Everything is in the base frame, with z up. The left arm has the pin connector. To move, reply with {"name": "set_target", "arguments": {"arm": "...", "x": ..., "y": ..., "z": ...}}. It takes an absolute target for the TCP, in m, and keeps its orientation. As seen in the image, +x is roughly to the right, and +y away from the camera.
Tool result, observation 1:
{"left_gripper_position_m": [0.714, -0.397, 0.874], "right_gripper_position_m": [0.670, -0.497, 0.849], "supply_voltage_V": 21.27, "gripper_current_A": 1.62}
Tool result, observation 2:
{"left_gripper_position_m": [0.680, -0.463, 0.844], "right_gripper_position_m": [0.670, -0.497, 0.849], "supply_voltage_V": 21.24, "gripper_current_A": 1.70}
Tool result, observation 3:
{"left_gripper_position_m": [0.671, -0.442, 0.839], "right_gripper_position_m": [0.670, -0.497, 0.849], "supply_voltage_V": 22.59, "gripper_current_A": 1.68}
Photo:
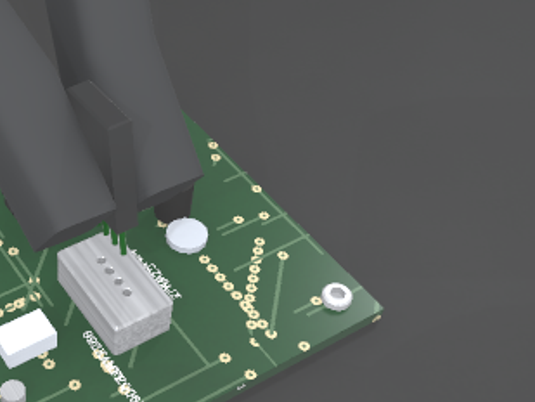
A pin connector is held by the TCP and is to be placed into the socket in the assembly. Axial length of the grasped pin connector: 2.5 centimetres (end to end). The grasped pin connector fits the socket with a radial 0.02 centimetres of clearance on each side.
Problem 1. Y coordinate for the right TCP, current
-0.497
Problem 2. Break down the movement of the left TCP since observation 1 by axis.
[-0.043, -0.045, -0.035]
